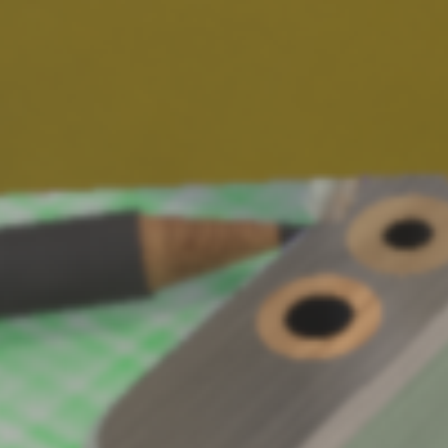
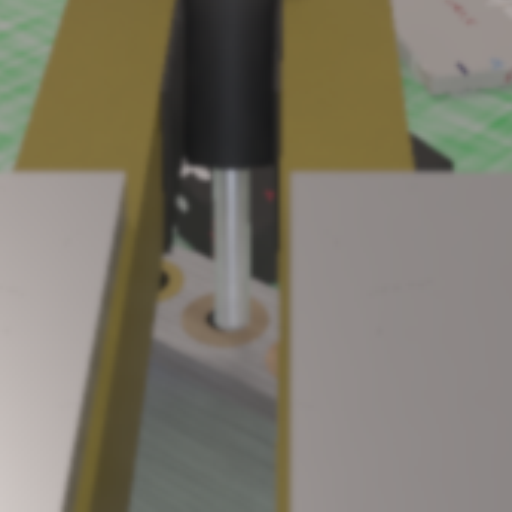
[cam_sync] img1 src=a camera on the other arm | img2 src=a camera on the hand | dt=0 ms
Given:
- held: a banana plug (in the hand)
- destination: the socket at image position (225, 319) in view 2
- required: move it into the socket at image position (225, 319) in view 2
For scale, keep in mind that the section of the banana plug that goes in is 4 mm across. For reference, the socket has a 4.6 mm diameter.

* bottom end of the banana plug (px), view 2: (232, 327)
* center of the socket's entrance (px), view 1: (408, 234)

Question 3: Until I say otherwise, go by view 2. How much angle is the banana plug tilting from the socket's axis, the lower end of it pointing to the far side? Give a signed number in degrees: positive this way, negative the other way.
-25

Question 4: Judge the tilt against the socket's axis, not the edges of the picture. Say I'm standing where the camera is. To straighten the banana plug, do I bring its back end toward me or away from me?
Toward

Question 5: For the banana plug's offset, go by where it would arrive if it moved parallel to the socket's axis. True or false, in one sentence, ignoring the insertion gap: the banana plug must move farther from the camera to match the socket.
True, it must move farther from the camera.

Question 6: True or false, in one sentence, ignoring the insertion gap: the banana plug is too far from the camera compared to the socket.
False, it is not too far from the camera.
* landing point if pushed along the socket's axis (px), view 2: (231, 356)

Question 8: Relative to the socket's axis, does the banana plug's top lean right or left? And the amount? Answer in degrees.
left, 1°
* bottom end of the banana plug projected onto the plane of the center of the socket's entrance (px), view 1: (328, 246)
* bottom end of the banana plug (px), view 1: (323, 211)
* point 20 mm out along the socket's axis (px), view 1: (386, 45)
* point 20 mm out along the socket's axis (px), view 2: (227, 168)

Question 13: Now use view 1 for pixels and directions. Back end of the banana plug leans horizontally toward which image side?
Right
